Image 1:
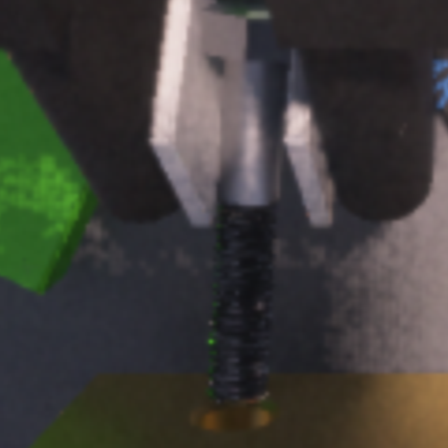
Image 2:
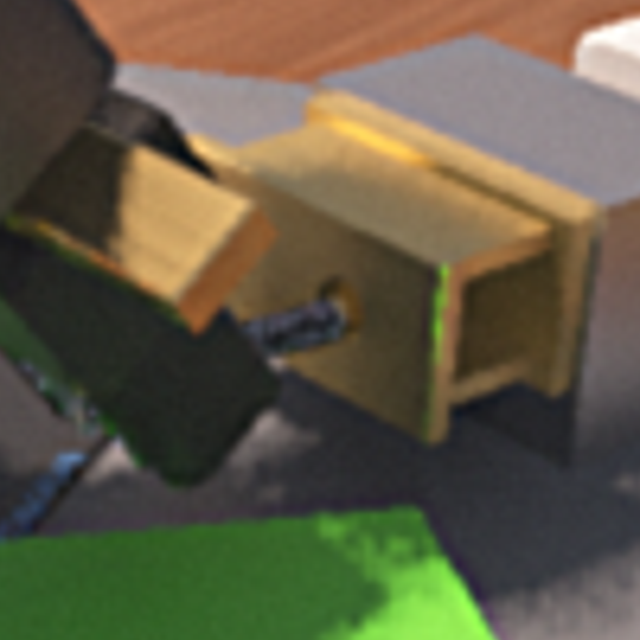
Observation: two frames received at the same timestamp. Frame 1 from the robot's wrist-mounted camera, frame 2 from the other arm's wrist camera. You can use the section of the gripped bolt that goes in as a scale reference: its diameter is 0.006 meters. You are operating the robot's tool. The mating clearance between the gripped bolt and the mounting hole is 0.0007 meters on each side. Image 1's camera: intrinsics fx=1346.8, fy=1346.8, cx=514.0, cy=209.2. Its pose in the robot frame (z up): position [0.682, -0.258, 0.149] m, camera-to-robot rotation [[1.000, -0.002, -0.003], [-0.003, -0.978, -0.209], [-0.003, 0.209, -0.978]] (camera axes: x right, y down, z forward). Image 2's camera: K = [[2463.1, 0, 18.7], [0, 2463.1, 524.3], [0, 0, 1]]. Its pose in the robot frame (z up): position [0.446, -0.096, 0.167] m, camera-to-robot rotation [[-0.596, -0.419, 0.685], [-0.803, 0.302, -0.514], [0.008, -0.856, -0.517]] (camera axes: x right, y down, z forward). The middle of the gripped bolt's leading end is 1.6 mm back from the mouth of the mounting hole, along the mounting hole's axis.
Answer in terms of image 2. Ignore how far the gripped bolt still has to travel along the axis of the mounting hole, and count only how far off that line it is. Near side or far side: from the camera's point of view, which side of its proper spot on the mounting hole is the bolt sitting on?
Far side
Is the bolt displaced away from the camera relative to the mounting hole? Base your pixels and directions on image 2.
Yes
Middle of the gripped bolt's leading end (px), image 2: [331, 320]
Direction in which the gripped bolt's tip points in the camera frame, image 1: [-0.10, 0.97, 0.21]
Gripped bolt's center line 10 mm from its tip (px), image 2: [269, 337]
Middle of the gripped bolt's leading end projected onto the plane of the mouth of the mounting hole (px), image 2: [339, 317]
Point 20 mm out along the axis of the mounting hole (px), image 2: [224, 349]
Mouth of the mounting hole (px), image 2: [340, 309]
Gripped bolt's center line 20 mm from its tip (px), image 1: [248, 195]
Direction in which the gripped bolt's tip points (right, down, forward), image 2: [0.86, -0.26, 0.44]
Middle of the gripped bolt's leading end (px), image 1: [236, 394]
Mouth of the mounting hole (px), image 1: [235, 414]
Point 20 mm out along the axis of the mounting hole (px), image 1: [225, 213]
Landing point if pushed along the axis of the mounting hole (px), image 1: [237, 409]
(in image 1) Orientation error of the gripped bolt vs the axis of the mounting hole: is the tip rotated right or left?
Left
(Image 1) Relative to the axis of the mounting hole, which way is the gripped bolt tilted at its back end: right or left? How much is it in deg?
5.6° right
